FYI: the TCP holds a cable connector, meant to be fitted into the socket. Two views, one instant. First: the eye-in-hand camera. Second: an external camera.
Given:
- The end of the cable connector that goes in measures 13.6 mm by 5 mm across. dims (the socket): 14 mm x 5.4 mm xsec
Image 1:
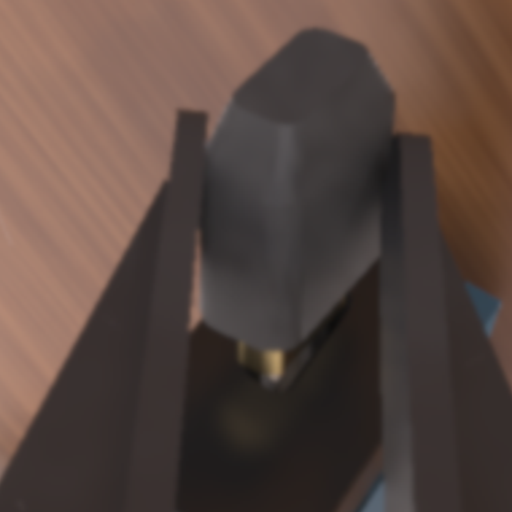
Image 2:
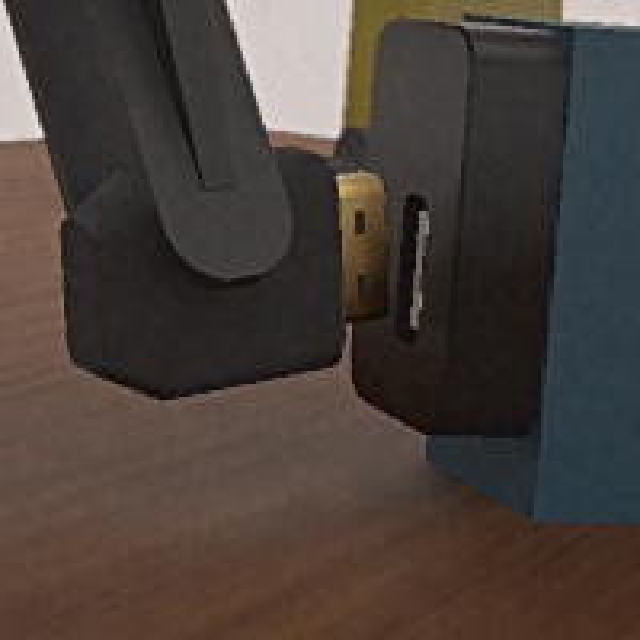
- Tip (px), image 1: [292, 328]
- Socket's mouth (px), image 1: [299, 333]
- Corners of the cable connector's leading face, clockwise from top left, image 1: [307, 278], [351, 297], [275, 382], [231, 360]
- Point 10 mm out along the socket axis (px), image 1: [309, 278]
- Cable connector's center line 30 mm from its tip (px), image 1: [301, 80]
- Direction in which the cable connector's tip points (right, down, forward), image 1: [0.02, 0.74, 0.67]
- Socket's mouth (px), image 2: [410, 268]
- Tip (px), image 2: [374, 244]
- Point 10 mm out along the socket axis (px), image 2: [311, 264]
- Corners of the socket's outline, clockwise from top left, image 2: [405, 190], [429, 198], [416, 348], [392, 337]
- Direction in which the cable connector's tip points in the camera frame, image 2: [0.91, -0.11, 0.40]
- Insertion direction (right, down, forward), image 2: [0.97, 0.07, 0.25]
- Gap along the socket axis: 3.8 mm
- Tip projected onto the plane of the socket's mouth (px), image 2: [412, 246]
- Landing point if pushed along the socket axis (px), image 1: [288, 349]
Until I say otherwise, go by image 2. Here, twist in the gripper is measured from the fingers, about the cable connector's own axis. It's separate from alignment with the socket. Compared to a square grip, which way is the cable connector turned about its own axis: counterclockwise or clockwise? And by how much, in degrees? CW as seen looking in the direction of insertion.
Clockwise, 31°
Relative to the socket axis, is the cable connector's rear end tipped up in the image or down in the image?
Down
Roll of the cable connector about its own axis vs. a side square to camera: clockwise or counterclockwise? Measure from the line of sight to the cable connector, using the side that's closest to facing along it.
Clockwise
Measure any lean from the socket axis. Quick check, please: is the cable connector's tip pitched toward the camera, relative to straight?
No
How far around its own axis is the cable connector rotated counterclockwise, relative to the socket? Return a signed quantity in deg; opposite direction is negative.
-2
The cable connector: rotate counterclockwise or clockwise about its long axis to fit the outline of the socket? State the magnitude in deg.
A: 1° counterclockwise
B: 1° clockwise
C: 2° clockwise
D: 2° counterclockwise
D
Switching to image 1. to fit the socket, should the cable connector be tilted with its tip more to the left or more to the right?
left
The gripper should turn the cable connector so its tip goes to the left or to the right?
So the tip goes to the left.
